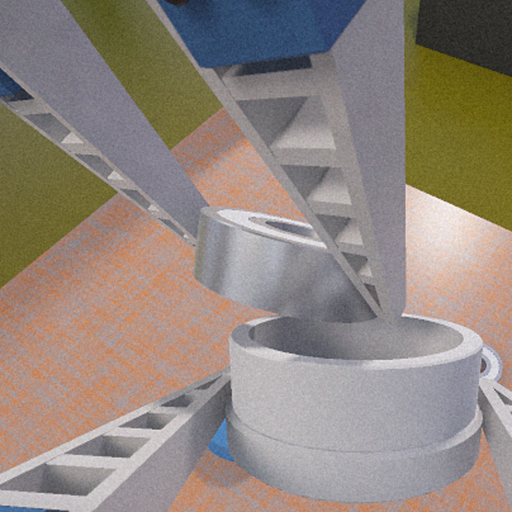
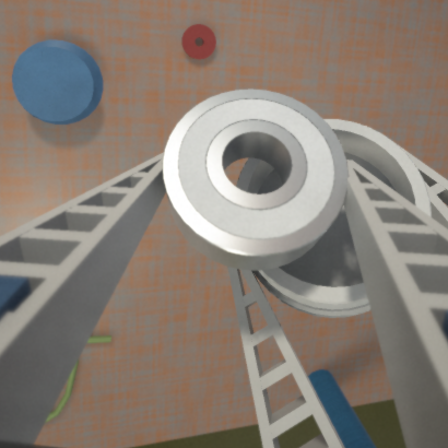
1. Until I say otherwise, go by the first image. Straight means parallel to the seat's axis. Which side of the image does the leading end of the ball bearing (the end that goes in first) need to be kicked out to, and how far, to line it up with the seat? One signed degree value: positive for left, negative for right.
-13°
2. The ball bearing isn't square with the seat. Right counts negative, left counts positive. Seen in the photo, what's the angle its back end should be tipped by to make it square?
13°
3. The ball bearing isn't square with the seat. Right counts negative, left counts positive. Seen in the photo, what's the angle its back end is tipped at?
-13°
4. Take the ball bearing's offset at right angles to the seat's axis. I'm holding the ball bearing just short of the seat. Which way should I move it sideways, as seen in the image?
Right.
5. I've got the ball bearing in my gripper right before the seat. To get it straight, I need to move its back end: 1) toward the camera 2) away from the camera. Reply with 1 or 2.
2
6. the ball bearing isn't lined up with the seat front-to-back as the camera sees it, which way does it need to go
forward, toward the camera
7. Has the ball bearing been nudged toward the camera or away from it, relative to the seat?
Away from it
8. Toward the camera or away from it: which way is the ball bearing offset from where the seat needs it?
Away
